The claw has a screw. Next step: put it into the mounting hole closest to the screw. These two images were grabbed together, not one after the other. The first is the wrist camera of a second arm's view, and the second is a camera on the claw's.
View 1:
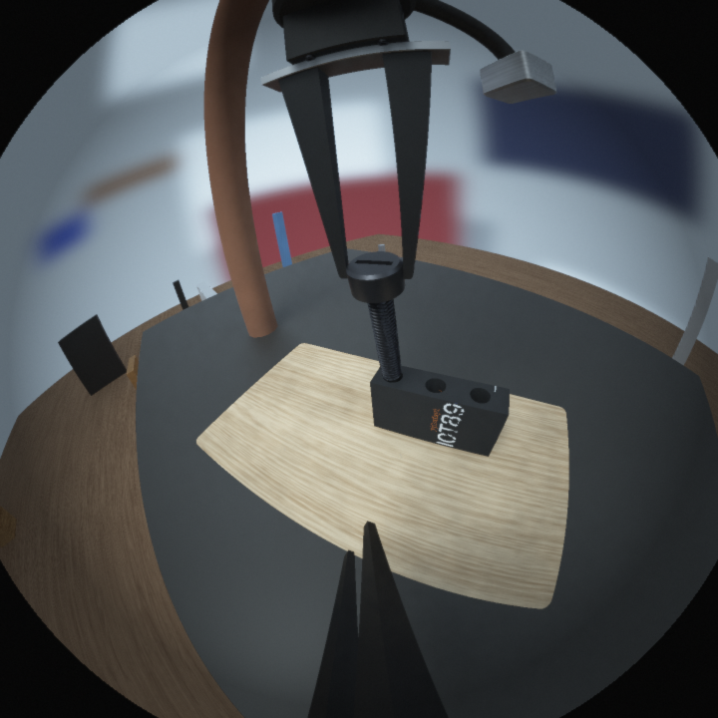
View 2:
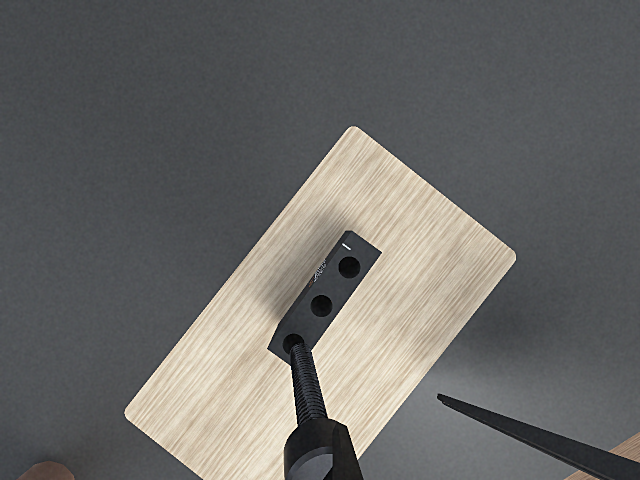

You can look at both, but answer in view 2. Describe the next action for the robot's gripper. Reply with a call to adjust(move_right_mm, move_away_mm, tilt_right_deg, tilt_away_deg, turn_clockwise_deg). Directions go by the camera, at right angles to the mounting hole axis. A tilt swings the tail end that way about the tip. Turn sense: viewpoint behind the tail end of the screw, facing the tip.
adjust(-6.1, -1.2, -11, -5, 0)
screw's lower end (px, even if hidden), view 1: [391, 372]
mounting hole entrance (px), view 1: [392, 375]
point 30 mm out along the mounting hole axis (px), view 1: [392, 344]
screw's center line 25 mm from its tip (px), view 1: [388, 350]
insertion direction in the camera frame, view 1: [0.10, 0.80, 0.60]
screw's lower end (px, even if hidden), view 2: [300, 352]
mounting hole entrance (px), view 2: [293, 344]
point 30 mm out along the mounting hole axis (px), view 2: [288, 364]
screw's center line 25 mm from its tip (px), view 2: [304, 374]
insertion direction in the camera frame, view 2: [0.00, 0.00, 1.00]
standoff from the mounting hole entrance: 8 mm
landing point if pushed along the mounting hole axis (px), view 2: [301, 347]
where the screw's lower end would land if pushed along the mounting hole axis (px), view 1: [391, 380]
